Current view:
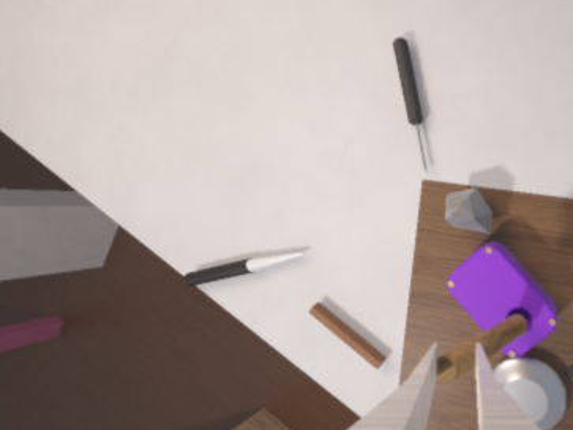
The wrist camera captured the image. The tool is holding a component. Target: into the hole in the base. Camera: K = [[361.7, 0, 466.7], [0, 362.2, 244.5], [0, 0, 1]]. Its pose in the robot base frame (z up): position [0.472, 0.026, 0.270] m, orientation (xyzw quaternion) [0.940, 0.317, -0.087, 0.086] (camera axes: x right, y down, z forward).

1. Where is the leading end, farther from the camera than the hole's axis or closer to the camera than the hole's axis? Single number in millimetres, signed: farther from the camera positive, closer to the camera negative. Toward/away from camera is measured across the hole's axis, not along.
0
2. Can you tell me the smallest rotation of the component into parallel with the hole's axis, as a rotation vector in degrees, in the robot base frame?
[-14, 17, 0]
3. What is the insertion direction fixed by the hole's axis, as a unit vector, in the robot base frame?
[0.00, 0.00, -1.00]
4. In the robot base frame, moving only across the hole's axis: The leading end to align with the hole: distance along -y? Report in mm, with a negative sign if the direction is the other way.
0
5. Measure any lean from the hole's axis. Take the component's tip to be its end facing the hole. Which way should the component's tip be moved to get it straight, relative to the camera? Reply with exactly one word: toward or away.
away
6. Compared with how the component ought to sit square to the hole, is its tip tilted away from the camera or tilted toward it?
Toward it
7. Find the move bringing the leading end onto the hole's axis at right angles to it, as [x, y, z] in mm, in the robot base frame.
[0.2, 0.0, 0.0]
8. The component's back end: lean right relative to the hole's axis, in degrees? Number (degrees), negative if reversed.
-22
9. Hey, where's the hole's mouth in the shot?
[519, 320]
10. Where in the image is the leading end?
[518, 324]
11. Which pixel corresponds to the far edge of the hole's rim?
[516, 331]
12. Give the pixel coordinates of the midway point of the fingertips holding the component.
[456, 356]
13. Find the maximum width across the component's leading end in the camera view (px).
21
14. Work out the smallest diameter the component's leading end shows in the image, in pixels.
17
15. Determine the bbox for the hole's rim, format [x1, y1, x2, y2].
[507, 308, 531, 332]
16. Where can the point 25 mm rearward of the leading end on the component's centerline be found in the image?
[498, 336]
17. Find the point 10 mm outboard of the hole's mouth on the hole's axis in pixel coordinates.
[518, 325]
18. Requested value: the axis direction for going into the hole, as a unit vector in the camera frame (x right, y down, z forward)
[0.22, -0.11, 0.97]
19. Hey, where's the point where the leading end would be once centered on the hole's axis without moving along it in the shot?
[518, 324]
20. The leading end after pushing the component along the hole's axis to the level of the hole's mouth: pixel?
[519, 320]
